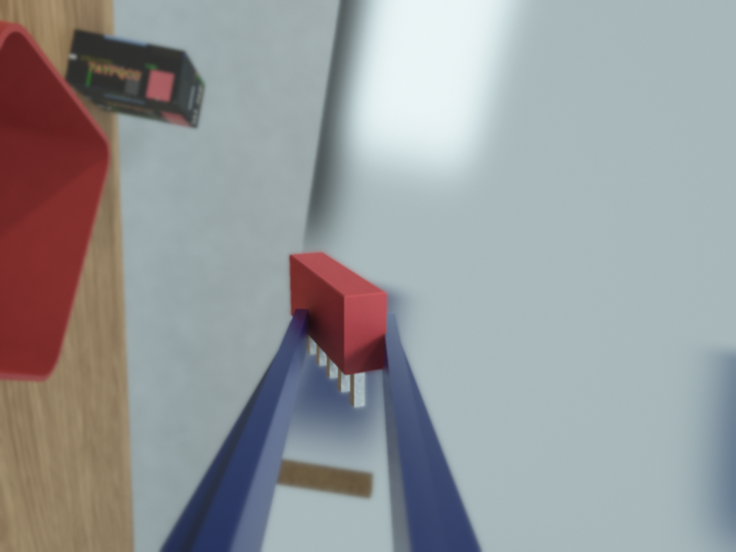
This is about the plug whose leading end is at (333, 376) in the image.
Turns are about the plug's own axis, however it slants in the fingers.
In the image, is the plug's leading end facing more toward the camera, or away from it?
Away
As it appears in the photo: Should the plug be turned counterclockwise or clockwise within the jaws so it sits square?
Clockwise
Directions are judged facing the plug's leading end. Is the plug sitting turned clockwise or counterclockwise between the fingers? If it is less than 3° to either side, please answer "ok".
Clockwise
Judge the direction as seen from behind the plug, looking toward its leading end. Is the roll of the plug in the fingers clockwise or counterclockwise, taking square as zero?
Counterclockwise
